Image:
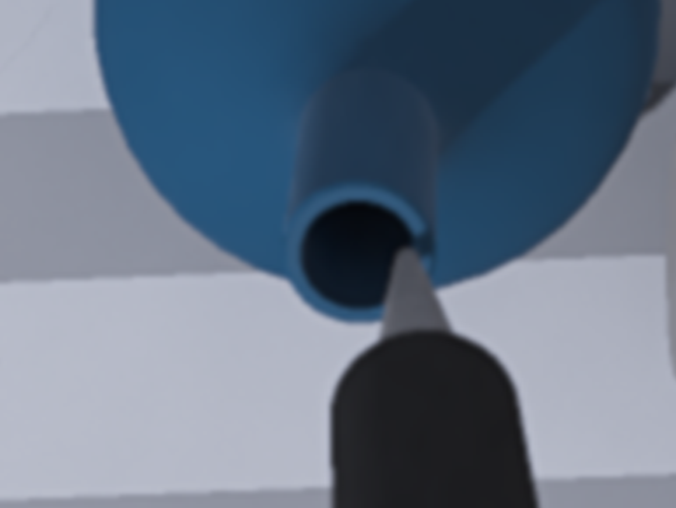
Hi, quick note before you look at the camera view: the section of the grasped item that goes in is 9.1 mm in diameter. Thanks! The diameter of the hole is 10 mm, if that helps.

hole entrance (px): (358, 255)
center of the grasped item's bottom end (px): (407, 259)
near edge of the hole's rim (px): (361, 199)
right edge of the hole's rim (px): (418, 258)
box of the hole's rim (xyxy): [299, 199, 418, 310]
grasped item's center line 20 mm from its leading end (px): (418, 358)
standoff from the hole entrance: 1.2 mm
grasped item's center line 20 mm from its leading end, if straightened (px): (404, 358)
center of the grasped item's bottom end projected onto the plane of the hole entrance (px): (408, 254)
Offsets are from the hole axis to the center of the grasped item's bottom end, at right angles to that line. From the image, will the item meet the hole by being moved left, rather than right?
Yes
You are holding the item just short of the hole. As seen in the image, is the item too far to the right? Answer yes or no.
Yes
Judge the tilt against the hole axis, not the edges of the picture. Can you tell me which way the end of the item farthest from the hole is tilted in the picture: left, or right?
Right
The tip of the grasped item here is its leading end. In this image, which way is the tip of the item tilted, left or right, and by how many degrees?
Left, 3.0 degrees
